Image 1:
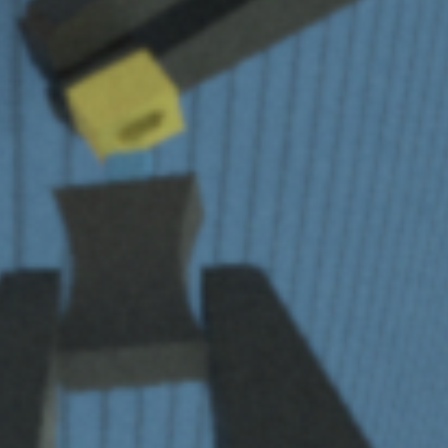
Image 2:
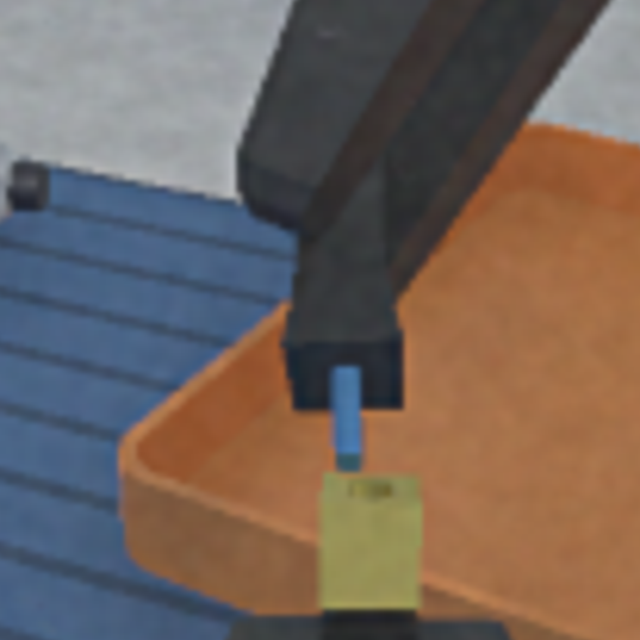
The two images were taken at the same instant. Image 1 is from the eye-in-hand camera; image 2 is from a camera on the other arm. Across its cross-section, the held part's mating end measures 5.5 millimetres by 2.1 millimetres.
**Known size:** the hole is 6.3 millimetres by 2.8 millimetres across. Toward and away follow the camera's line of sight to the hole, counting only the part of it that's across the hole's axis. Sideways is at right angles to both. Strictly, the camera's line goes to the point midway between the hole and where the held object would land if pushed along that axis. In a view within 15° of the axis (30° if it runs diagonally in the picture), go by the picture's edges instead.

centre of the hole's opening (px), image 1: (140, 129)
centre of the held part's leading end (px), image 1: (128, 156)
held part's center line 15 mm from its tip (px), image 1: (130, 267)
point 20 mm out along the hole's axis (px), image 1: (229, 245)
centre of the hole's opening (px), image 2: (370, 488)
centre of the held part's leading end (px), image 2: (349, 462)
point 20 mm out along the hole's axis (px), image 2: (374, 209)
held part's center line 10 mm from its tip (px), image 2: (344, 334)
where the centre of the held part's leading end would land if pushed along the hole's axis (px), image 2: (349, 480)
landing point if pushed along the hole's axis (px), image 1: (122, 148)
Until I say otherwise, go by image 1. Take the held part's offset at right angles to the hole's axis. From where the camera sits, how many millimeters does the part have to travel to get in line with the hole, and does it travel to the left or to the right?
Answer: 3 mm, to the right
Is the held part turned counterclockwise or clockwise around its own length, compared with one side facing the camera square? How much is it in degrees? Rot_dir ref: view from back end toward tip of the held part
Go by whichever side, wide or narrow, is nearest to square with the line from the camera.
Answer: Unclear from this view: probably between 9° clockwise and 24° counterclockwise. A closer look or another angle would help.
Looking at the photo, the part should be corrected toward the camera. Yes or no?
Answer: Yes
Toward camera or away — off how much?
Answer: 1 mm away from the camera.
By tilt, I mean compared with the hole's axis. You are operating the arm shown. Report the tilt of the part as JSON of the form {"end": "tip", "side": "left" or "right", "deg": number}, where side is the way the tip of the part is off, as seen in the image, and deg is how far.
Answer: {"end": "tip", "side": "right", "deg": 27}
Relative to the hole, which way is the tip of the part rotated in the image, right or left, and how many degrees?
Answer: Right, 27 degrees
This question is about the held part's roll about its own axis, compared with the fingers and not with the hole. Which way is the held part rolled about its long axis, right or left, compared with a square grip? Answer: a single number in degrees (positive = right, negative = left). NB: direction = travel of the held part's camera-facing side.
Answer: -9
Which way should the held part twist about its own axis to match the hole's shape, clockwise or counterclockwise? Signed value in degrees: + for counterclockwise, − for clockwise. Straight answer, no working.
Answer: 1
